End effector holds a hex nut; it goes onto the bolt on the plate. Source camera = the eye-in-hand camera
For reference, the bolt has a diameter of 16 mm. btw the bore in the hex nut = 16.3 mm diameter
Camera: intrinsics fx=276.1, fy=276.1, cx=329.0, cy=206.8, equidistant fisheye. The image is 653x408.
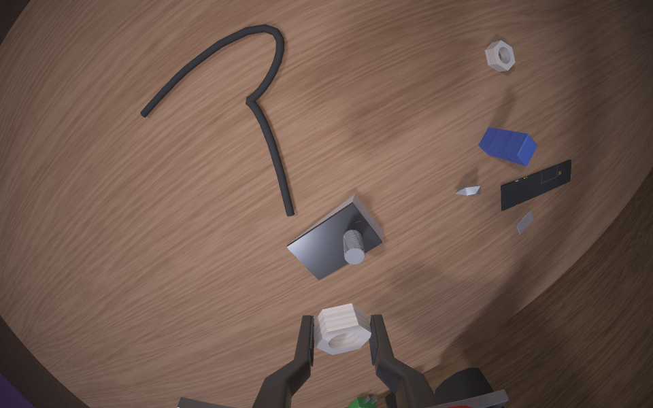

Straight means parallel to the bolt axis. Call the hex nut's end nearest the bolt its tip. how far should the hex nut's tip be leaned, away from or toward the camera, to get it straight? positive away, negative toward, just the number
+10°
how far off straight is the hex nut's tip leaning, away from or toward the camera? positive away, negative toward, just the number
-10°
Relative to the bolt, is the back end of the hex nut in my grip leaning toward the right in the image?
Yes
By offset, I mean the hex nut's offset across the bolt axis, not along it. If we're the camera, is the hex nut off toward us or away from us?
toward us
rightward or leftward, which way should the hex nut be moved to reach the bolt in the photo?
rightward
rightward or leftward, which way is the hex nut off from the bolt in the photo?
leftward
